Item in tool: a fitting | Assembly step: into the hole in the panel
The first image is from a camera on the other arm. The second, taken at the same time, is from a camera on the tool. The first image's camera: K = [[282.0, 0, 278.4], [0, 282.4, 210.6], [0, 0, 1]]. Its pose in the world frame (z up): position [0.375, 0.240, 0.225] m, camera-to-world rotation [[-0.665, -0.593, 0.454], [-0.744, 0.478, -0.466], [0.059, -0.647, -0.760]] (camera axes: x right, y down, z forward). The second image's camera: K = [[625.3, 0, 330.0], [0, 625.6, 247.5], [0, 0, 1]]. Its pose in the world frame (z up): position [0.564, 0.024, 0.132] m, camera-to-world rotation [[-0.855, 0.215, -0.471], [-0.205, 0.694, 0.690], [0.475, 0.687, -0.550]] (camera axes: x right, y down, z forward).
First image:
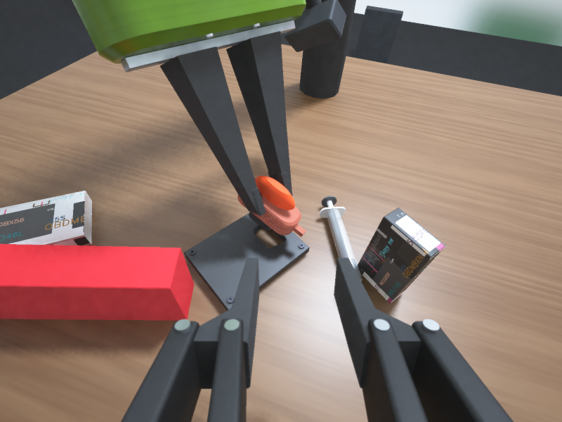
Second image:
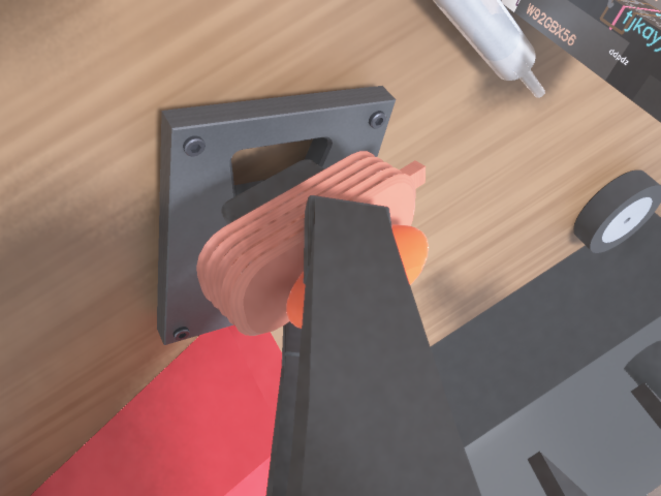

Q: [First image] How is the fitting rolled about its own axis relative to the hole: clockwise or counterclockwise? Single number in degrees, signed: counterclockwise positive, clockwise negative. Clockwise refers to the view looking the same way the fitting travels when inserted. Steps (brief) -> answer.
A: Across its tip, its midline runs from (251, 209) to (274, 228)
Matched to the hole, that would run from (253, 208) to (272, 229)
So it's rolled about 13° counterclockwise
Answer: 13

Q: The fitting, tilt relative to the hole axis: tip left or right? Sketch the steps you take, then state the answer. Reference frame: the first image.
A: Tip at (262, 218)
30 mm back along its center line: (272, 197)
If it were straight, that would be at (263, 196)
The difference has a component of 9.3 px right
At about 1.2 px/mm, that's 9.3 / 1.2 = 7.8 mm
Its back end leans asin(7.8 / 30) = 15° that way, so its tip points left
Answer: left

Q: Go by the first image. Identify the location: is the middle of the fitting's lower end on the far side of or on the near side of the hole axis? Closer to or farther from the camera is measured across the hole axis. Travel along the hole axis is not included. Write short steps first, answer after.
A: The first image: tip at (262, 218), hole at (268, 234)
The second image: tip at (269, 205), hole at (279, 171)
Let g be the gap along the axis, d the offset away from the first image's camera, and s the offset to the right in the first image
s ≈ -5.6 mm
In the first image it looks 13.7 mm out along the axis: 0.58 g + 0.81 d + 0.01 s = 13.7
In the second image it looks 5.8 mm out along the axis: 0.75 g - 0.65 d - 0.16 s = 5.8
Solving: g = 13.1 mm, d = 7.6 mm
Answer: far side

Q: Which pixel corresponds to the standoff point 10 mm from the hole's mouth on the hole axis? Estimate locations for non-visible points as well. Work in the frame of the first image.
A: (268, 227)

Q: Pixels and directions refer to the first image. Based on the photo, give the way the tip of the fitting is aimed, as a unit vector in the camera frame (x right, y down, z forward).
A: [-0.32, 0.62, 0.72]

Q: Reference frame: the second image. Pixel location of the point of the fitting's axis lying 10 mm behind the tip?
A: (292, 223)

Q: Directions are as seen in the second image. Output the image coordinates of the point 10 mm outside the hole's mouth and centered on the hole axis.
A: (295, 194)

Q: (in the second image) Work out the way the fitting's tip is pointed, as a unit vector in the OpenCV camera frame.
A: [-0.65, -0.49, 0.58]

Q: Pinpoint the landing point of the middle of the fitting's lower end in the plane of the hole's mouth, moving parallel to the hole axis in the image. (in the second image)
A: (249, 174)

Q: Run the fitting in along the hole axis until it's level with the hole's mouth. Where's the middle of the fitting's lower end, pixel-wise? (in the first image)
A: (262, 227)
